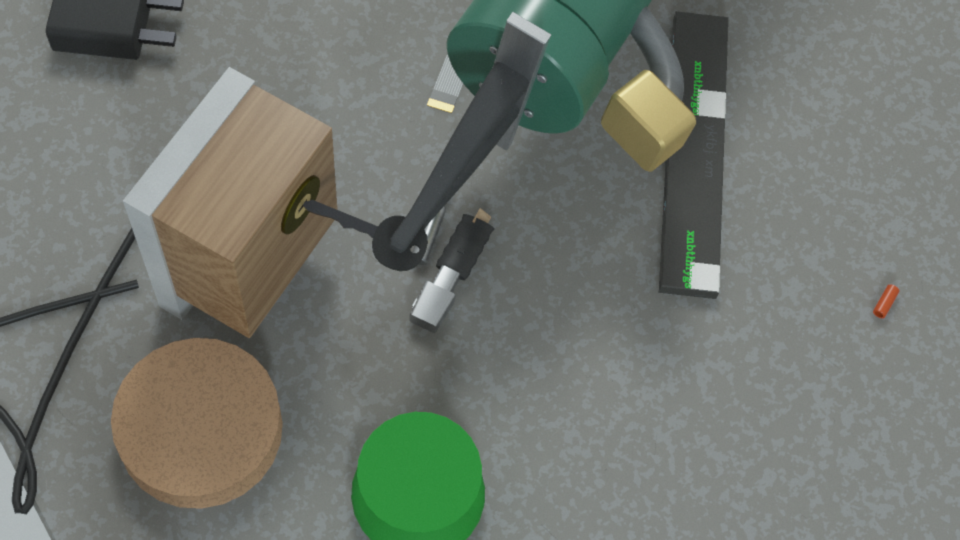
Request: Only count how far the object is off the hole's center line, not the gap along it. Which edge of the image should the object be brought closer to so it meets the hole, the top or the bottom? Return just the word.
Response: bottom
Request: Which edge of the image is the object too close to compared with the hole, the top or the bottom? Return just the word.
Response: top
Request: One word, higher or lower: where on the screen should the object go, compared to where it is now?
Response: lower
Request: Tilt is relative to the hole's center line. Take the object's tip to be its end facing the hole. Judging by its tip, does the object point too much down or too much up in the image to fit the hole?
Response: down
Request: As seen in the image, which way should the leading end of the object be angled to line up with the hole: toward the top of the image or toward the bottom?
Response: top
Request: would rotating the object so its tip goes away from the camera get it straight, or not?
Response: yes
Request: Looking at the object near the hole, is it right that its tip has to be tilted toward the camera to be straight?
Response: No
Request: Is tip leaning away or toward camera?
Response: toward
